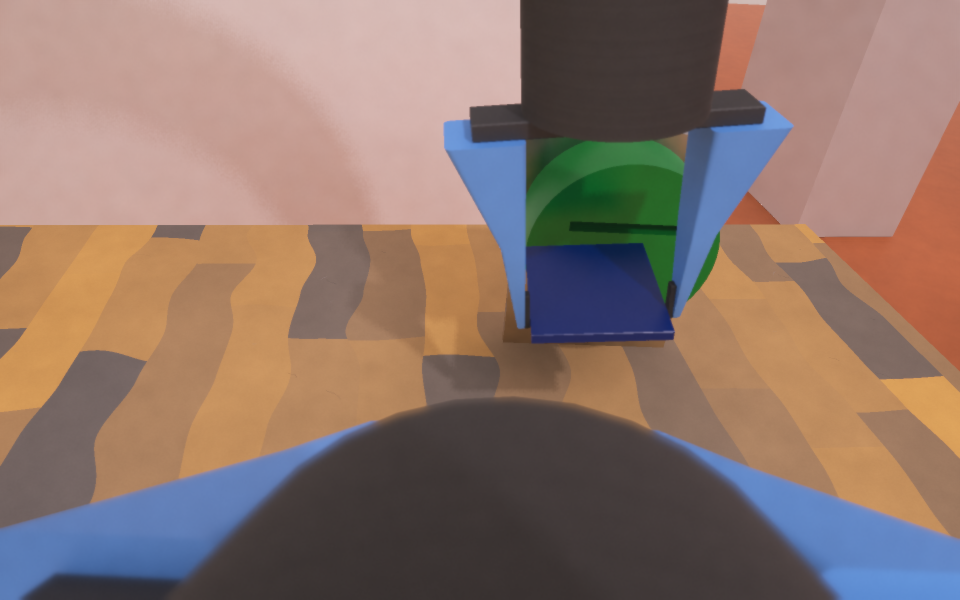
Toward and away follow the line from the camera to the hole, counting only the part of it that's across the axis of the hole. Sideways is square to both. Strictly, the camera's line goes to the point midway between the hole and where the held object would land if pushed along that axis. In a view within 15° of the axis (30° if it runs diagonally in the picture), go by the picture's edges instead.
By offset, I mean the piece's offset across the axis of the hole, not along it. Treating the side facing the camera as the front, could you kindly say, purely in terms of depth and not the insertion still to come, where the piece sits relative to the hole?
In front of it

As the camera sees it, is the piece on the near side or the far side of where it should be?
the near side

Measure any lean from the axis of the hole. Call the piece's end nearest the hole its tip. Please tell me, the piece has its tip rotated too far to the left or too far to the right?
Too far to the right.

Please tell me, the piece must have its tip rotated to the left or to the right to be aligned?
To the left.

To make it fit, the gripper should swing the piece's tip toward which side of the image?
Left

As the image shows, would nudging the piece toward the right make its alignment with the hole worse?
No

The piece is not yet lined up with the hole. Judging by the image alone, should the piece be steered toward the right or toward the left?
Toward the right

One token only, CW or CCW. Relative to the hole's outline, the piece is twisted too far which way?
CCW

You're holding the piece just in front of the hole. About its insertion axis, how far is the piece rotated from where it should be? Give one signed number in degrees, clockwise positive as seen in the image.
-6°
